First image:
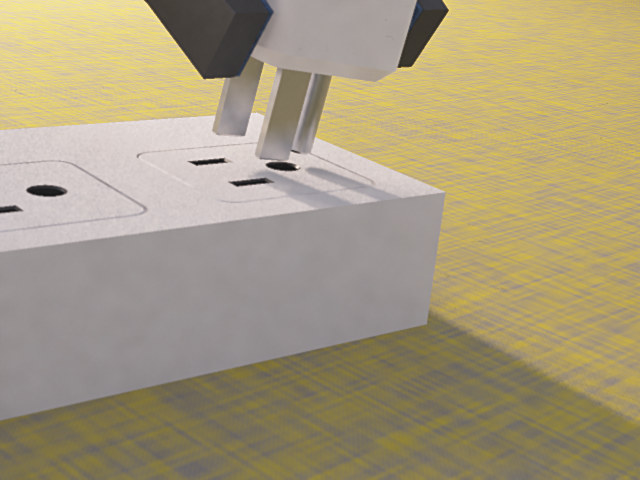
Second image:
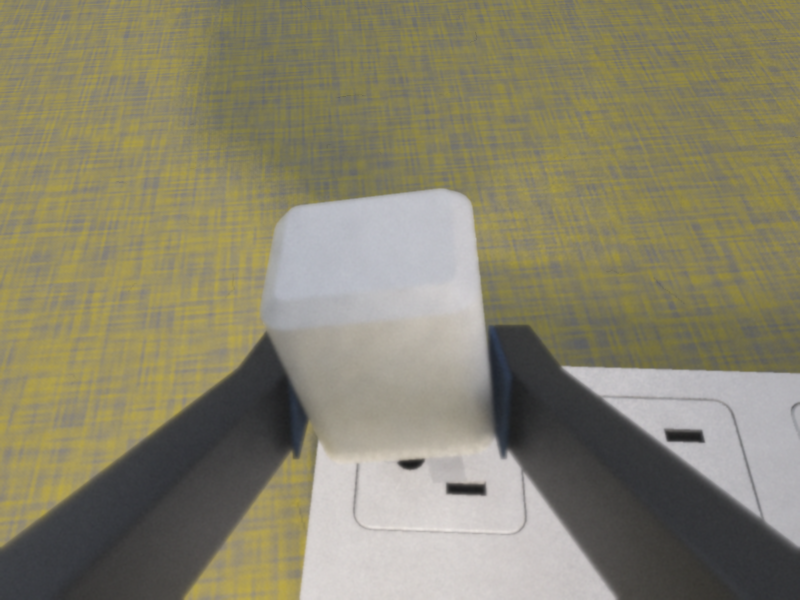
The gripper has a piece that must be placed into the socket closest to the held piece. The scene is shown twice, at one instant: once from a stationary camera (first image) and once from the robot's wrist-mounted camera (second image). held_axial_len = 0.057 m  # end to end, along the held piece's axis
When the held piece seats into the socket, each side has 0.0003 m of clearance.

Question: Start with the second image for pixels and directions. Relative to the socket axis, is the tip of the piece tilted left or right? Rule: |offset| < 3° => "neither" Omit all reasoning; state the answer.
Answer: right
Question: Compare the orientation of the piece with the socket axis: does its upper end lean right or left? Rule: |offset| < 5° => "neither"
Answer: left
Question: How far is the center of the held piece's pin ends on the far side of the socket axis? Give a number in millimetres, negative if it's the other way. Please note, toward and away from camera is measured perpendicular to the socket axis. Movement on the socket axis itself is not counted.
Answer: -0.7
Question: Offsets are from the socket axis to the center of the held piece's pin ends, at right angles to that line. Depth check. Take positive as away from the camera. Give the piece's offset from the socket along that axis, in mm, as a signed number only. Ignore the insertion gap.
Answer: -0.7
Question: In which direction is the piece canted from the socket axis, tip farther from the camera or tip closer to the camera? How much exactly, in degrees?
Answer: closer, 3°
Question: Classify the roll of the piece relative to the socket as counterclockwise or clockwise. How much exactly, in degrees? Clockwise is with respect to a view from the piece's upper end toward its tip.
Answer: counterclockwise, 2°
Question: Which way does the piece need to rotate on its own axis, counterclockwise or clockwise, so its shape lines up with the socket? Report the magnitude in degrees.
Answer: clockwise, 2°
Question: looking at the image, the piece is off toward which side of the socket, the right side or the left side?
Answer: the left side
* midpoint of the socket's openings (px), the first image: (255,169)
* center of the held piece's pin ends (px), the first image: (272,149)
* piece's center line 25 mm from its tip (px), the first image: (309,8)
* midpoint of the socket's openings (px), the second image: (439,456)
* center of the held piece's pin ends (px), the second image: (422,451)
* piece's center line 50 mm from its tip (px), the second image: (375,277)
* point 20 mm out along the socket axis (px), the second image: (444,407)
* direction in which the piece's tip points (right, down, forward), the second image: [0.16, 0.66, 0.74]
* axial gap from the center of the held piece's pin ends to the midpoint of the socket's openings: 3.1 mm
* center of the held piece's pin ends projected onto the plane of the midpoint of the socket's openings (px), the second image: (421,458)
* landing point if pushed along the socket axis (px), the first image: (270,166)
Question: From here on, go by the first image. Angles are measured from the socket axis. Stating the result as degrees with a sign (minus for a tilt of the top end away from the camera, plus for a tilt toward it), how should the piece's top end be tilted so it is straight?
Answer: +2°
